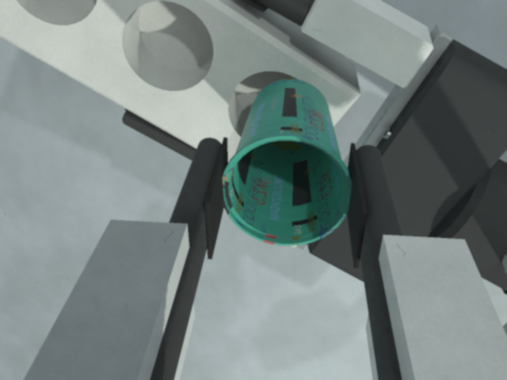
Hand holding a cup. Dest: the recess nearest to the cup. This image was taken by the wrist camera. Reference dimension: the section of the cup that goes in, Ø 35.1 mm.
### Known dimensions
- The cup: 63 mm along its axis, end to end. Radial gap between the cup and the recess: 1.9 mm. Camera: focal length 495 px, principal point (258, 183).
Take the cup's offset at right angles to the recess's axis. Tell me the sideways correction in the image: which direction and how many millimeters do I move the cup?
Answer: Left, 8 mm
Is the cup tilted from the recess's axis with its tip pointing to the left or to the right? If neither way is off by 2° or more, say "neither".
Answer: neither
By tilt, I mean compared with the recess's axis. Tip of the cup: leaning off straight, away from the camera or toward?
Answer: Away
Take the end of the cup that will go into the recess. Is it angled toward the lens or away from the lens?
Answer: Away from the lens
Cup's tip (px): (289, 116)
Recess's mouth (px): (271, 112)
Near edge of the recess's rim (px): (275, 71)
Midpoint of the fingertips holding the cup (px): (287, 165)
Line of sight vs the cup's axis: 24.8°
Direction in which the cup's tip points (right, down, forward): [0.07, -0.54, 0.84]
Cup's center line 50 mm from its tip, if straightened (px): (285, 179)
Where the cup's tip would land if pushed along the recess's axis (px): (290, 115)
